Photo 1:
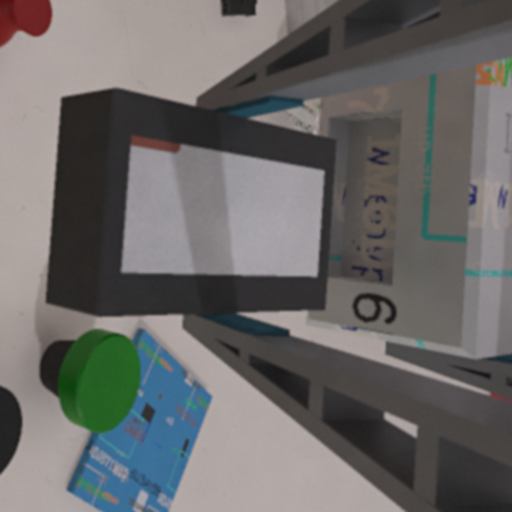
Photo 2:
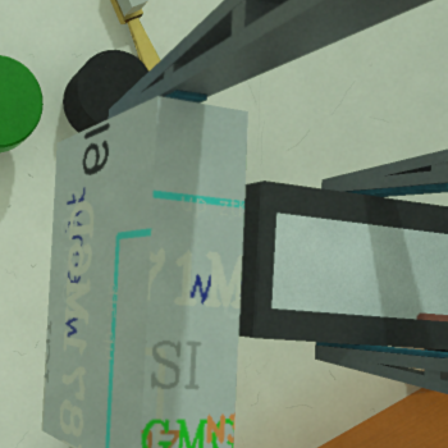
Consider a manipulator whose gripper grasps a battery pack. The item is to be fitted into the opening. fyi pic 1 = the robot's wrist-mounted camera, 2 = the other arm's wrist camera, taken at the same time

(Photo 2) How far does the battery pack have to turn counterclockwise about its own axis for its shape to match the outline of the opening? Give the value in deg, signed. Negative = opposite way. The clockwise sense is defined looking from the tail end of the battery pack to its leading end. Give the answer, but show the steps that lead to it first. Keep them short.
Across its leading end, its midline runs from [231, 333] to [239, 186]
Matched to the opening, that would run from [231, 333] to [239, 186]
So it's rolled about 0°
Answer: 0
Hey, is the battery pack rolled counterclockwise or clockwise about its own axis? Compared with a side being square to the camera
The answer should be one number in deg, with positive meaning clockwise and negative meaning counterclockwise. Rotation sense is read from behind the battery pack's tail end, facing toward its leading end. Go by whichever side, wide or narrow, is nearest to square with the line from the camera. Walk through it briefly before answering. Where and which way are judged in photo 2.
Across its leading end, its midline runs from [231, 333] to [239, 186]
Square to the camera, that would run from [225, 332] to [244, 186]
So it's rolled about 6° clockwise
Answer: +6
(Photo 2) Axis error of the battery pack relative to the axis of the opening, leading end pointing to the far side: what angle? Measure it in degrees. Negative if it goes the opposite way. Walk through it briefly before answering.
Leading end at [235, 259]
50 mm back along its center line: [379, 274]
If it were straight, that would be at [375, 271]
The difference has a component of 3.8 px to the near side
At about 3.38 px/mm, that's 3.8 / 3.38 = 1.1 mm
Its tail end leans asin(1.1 / 50) = 1° that way, so its leading end points to the far side
Answer: +1
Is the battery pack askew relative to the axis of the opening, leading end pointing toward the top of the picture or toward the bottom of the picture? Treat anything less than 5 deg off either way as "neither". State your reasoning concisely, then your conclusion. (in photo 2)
Leading end at [235, 259]
50 mm back along its center line: [379, 274]
If it were straight, that would be at [375, 271]
The difference has a component of 2.0 px toward the bottom of the picture
At about 3.43 px/mm, that's 2.0 / 3.43 = 0.6 mm
Its tail end leans asin(0.6 / 50) = 1° that way, so its leading end points toward the top of the picture
Answer: neither
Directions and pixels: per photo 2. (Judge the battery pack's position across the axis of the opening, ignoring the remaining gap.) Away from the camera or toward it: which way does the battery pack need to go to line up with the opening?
toward
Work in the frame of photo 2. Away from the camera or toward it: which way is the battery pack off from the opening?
away
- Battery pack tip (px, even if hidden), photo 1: [301, 222]
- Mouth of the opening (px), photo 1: [358, 196]
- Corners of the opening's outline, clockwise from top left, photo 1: [327, 116], [402, 109], [392, 286], [318, 276]
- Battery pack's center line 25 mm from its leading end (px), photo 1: [237, 216]
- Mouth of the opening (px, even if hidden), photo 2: [161, 284]
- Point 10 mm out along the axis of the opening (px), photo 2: [194, 287]
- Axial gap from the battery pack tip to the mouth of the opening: 23.4 mm
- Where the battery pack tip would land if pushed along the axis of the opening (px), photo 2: [161, 253]
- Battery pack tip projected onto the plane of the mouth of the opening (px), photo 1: [354, 226]
